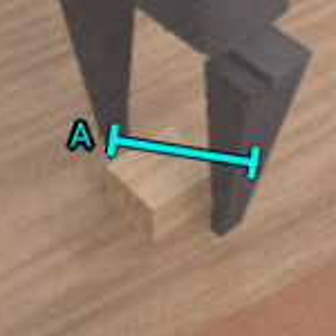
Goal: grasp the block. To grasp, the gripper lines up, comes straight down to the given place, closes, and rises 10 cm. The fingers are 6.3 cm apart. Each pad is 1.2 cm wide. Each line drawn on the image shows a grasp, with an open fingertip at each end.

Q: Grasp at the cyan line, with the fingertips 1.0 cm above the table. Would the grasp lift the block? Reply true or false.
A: false
